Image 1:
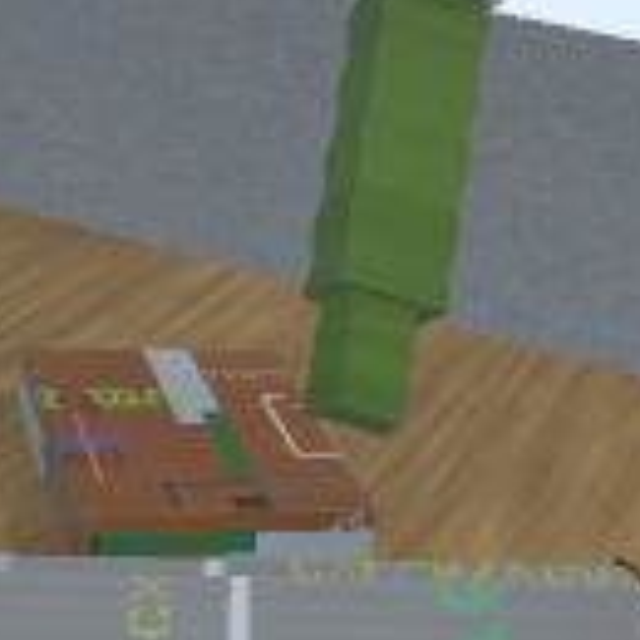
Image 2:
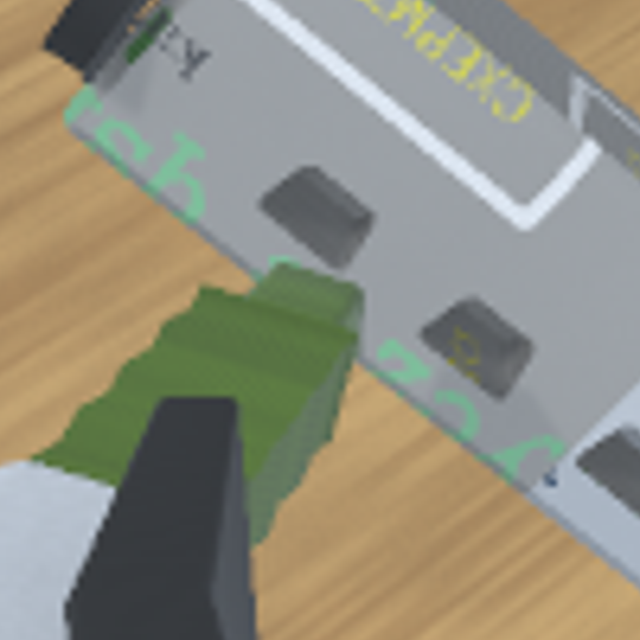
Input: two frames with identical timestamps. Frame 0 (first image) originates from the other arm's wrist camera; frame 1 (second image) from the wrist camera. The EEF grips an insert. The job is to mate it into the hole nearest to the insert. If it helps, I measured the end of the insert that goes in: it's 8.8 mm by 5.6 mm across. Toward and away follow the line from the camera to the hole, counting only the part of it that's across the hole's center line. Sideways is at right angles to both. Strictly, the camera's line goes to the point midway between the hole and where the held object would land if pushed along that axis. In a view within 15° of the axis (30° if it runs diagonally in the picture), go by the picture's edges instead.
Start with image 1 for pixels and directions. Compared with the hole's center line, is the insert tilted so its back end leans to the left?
No
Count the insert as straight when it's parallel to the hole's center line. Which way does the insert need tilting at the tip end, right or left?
Right
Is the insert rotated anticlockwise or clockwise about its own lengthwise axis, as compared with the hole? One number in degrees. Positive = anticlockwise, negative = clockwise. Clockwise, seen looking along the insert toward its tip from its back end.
27
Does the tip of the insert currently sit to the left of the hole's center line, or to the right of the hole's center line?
Left
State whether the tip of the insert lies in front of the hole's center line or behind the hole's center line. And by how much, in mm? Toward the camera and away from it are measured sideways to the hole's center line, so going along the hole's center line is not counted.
0.8 mm in front
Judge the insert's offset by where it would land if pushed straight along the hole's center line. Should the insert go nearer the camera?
No
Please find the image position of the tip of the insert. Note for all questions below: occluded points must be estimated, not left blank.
(356, 419)
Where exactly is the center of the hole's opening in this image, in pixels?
(376, 599)
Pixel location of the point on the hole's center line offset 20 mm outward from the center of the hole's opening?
(376, 376)
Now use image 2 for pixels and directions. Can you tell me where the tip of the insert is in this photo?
(312, 306)
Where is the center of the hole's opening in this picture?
(320, 214)
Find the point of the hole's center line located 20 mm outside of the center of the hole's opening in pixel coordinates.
(275, 325)
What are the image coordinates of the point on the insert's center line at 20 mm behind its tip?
(223, 415)
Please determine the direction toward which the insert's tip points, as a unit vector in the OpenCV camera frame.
[0.12, -0.14, 0.98]
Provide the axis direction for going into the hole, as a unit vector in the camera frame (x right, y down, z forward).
[0.01, -0.23, 0.97]
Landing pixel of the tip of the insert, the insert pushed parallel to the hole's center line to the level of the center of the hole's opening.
(344, 221)
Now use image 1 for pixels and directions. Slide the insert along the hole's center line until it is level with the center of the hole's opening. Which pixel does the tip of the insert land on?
(355, 597)
